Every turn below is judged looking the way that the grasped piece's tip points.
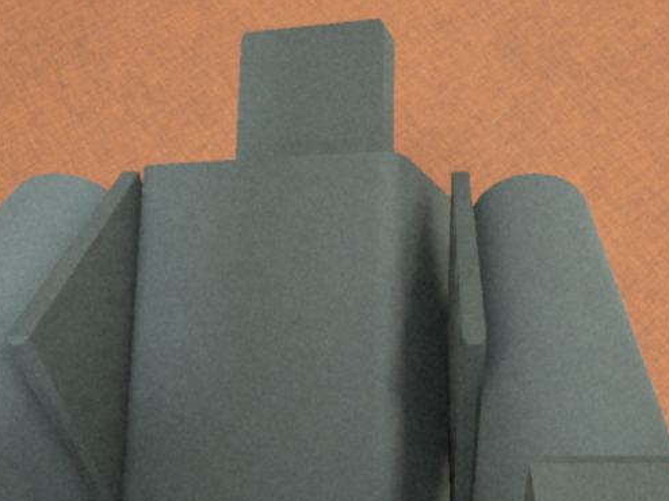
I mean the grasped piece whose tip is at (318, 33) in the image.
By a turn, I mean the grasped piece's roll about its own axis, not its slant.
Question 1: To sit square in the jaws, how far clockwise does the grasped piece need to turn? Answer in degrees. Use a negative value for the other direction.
13
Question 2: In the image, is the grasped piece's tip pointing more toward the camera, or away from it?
away
